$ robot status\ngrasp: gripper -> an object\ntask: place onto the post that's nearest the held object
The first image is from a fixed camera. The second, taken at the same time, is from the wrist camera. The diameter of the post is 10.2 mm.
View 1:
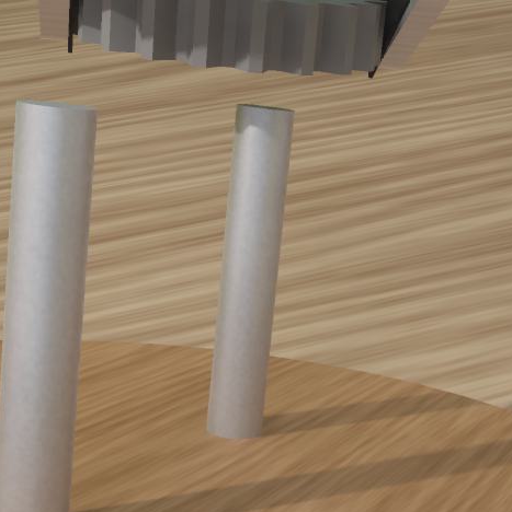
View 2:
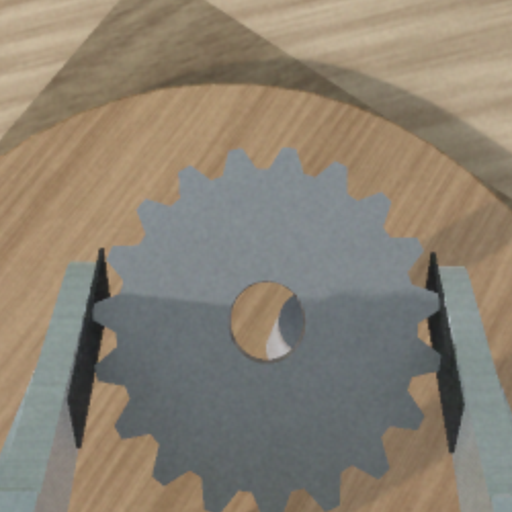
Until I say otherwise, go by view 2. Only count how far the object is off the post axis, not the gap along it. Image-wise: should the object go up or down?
Up
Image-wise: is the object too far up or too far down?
Too far down
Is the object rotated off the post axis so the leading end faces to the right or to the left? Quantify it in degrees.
Right, 2°
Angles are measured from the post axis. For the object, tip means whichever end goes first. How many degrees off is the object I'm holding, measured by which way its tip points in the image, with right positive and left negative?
2°
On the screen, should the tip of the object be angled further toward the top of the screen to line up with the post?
No
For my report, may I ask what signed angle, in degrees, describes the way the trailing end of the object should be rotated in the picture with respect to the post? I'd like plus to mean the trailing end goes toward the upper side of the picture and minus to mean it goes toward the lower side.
+7°
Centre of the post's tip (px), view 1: (265,107)
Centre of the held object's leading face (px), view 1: (229,48)
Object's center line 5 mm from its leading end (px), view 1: (231,18)
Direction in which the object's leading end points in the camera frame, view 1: [-0.12, 0.94, 0.33]
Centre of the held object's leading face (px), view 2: (267,320)
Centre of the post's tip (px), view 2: (308,322)
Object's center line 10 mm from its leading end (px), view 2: (267,321)
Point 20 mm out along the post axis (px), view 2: (318,308)
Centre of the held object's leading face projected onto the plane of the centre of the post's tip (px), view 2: (265,325)
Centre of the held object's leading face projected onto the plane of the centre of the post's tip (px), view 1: (224,103)
